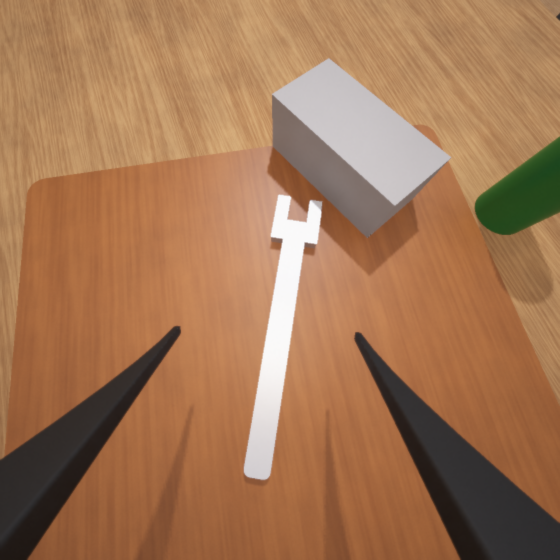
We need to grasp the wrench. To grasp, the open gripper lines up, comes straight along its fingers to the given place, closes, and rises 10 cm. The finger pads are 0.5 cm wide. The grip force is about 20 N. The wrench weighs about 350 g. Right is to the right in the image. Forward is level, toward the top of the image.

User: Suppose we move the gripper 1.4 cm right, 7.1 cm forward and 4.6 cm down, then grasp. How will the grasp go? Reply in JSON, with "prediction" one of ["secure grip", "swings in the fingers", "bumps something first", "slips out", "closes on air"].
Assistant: {"prediction": "closes on air"}

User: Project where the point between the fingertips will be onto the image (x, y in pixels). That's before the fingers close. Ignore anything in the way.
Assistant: [288, 244]

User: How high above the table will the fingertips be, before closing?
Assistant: 2.0 cm
